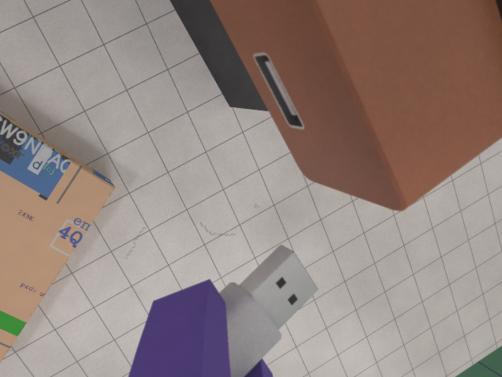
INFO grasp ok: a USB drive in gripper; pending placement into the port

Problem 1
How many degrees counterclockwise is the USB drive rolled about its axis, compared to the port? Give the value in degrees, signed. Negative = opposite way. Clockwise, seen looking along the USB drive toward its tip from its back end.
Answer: -9.1
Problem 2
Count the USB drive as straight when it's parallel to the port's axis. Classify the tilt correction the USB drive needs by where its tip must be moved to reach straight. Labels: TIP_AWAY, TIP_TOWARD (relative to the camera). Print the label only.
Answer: TIP_TOWARD
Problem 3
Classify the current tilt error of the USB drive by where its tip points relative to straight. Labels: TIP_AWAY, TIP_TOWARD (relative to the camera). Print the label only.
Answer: TIP_AWAY
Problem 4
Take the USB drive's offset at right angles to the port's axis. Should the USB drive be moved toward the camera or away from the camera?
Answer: toward the camera
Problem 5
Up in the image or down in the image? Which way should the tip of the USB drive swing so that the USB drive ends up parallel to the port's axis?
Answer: down
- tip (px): [300, 267]
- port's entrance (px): [279, 91]
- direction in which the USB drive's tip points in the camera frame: [0.72, -0.67, 0.16]
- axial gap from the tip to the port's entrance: 8.9 mm
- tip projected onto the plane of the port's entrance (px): [335, 241]
